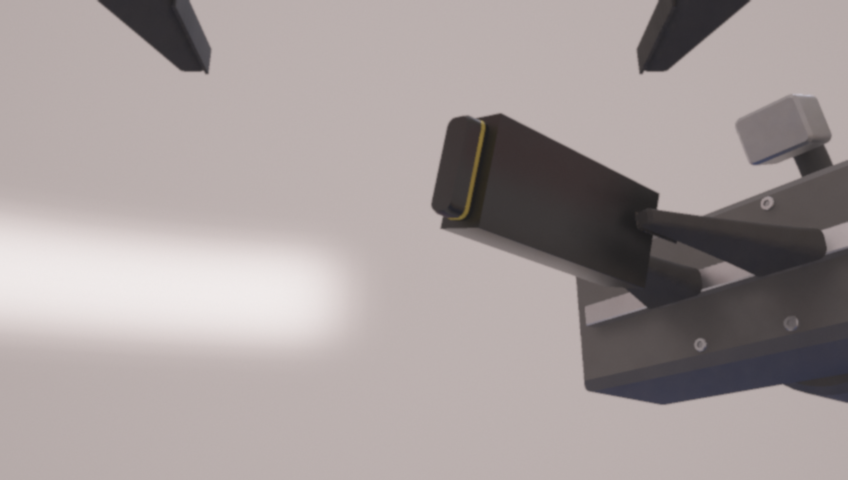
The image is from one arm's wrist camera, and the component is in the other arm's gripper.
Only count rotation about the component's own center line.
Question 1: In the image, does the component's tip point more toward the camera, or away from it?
toward

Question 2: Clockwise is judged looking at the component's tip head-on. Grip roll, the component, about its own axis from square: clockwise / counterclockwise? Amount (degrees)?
clockwise, 18°

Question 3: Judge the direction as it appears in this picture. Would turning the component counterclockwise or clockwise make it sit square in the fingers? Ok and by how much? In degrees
counterclockwise, 18°
